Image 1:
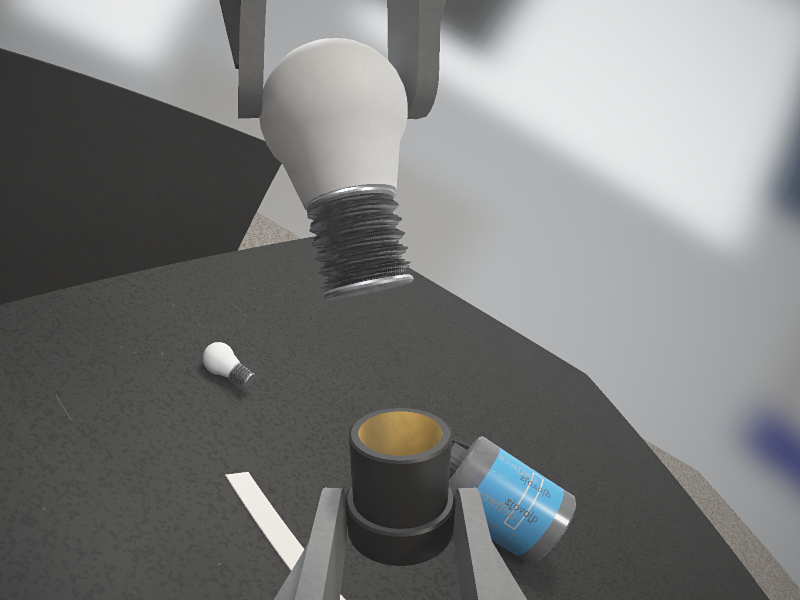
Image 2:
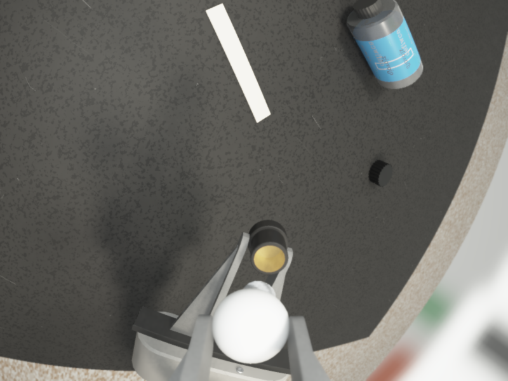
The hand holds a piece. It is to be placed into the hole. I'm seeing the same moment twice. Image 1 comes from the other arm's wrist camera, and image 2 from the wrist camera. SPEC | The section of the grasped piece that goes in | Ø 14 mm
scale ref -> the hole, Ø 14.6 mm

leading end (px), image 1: (369, 291)
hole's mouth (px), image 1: (400, 431)
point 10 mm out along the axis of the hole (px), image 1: (400, 380)
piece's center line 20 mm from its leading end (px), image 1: (343, 162)
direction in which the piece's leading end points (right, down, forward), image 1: [0.20, 0.98, -0.02]
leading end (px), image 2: (258, 296)
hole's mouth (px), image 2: (269, 259)
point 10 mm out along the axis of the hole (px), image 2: (270, 270)
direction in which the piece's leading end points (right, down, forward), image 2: [0.09, 0.06, 0.99]
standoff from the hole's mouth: 26.3 mm
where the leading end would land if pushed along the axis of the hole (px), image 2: (257, 263)
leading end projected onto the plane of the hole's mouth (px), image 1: (372, 444)
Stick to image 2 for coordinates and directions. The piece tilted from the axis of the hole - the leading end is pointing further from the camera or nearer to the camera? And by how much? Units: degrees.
20° further
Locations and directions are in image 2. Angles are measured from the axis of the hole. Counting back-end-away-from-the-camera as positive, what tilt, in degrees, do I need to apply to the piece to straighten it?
20 degrees
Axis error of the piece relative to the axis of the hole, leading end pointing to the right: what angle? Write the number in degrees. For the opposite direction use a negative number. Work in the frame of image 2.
4
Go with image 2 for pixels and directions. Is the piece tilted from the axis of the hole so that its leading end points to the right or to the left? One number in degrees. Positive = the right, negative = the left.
4
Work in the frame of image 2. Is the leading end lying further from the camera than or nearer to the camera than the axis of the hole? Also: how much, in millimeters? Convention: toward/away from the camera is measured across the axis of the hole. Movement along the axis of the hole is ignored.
1.7 mm further
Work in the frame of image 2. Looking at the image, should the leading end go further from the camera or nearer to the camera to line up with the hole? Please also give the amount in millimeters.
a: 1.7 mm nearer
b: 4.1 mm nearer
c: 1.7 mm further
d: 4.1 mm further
a
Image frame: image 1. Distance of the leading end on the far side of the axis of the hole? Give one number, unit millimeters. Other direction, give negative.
-3.8
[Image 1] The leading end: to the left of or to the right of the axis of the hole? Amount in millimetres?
4.7 mm left
